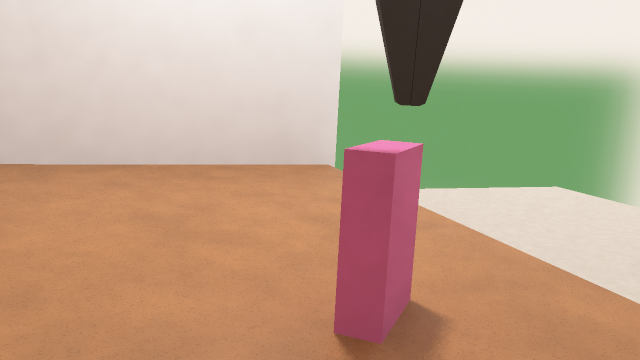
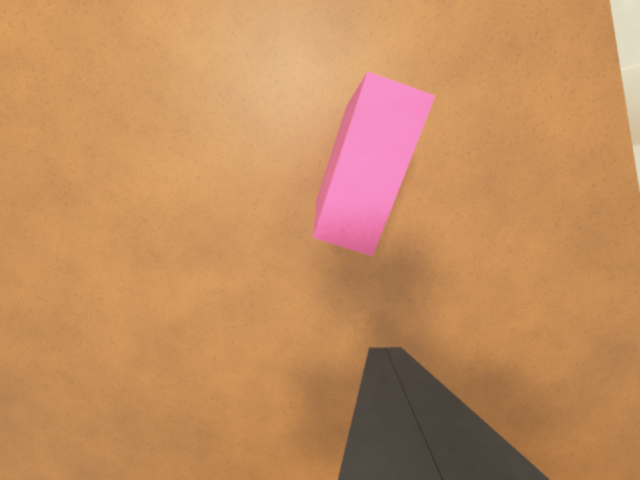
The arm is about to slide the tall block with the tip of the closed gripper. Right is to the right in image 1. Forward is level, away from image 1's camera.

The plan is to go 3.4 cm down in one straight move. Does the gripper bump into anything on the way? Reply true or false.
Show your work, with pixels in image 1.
Path of the gripper's tip: (409, 105) to (403, 186)
Height above the table: 12.1 cm to 8.7 cm
Nothing is in the way.
Answer: false
